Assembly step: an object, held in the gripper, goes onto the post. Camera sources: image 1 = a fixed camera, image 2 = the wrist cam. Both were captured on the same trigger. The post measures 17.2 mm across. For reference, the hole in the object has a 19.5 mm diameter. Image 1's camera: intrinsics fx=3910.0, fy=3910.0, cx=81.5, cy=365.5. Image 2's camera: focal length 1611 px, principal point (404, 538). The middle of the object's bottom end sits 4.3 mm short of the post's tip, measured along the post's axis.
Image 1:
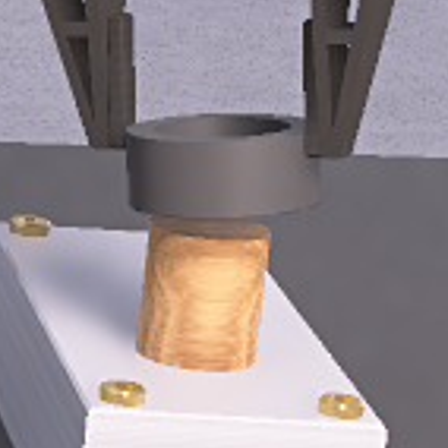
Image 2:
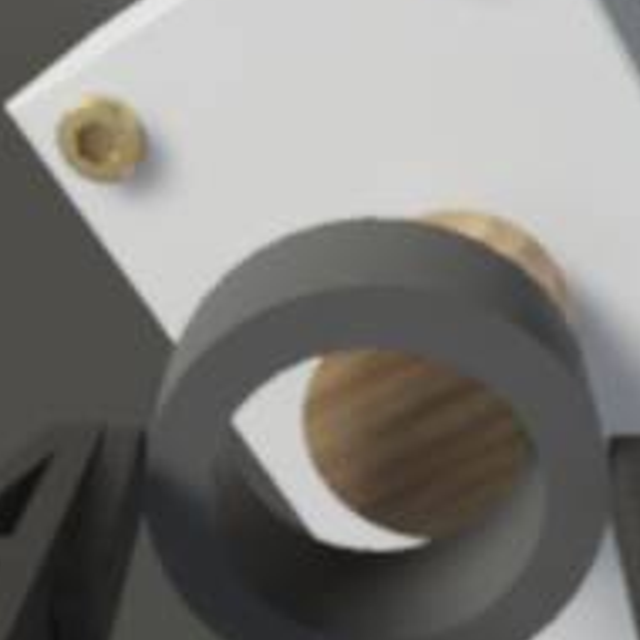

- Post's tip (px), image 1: (210, 225)
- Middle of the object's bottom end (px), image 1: (223, 203)
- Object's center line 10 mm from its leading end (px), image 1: (222, 132)
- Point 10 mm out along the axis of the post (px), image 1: (218, 157)
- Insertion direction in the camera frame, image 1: [-0.11, 0.96, 0.27]
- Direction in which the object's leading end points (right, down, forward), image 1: [0.03, 0.98, 0.21]
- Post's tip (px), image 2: (428, 430)
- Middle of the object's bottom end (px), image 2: (378, 418)
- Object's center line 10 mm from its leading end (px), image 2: (377, 496)
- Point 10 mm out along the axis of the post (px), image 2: (407, 505)
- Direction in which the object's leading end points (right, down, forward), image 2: [-0.01, -0.52, 0.85]
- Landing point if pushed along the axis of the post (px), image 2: (388, 388)
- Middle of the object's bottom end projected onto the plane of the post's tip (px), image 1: (220, 232)

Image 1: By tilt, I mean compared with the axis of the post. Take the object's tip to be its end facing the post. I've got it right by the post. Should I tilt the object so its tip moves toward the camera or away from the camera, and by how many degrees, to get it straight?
Tip away from the camera, 3°

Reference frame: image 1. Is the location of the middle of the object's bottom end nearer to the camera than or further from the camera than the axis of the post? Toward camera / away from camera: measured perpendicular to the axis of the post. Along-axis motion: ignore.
Nearer

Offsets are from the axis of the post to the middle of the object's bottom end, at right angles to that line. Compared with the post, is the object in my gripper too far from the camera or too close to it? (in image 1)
It's too close to the camera.
